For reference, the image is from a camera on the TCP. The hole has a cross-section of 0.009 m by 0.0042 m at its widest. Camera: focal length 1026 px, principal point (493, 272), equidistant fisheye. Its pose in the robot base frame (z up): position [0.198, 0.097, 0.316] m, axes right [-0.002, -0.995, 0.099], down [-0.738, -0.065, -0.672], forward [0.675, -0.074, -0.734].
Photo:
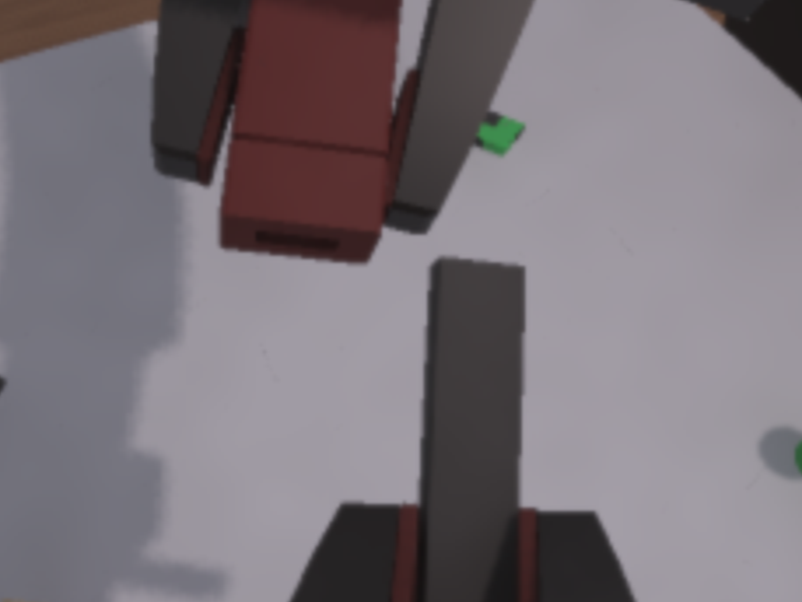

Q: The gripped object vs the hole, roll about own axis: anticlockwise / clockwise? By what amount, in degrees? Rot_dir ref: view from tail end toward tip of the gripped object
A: 3.5° clockwise
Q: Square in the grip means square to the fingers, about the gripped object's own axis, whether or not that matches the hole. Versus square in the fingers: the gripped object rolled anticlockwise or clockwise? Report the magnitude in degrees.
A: 16.3° clockwise
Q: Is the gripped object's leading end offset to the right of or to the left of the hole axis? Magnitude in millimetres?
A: 18.7 mm right
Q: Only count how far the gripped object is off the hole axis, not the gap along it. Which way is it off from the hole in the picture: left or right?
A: Right
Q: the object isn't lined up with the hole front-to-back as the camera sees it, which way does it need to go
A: back, away from the camera
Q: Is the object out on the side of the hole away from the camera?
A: No
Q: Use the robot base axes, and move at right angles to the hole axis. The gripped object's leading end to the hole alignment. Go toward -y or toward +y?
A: +y
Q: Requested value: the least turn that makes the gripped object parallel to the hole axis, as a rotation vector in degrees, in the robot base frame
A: [0, 1, -1]
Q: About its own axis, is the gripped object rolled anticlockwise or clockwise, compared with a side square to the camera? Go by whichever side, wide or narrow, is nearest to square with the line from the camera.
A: clockwise
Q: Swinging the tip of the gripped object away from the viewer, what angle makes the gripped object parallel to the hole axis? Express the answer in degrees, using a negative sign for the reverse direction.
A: 1.4
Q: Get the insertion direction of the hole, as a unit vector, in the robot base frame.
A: [0.90, 0.00, 0.44]
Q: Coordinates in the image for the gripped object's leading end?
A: (477, 265)
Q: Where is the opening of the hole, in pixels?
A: (297, 241)
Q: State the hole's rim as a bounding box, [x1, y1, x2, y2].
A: [255, 230, 340, 251]
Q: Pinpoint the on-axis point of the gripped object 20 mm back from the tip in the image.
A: (469, 471)
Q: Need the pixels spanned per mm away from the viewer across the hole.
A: 2.9
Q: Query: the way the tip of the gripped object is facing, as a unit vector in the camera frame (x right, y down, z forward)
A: [0.03, -0.96, 0.26]
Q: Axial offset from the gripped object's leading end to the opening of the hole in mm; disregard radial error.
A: 4.5 mm
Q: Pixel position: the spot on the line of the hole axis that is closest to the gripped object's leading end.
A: (293, 280)
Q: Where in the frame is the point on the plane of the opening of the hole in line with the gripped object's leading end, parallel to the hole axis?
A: (479, 222)
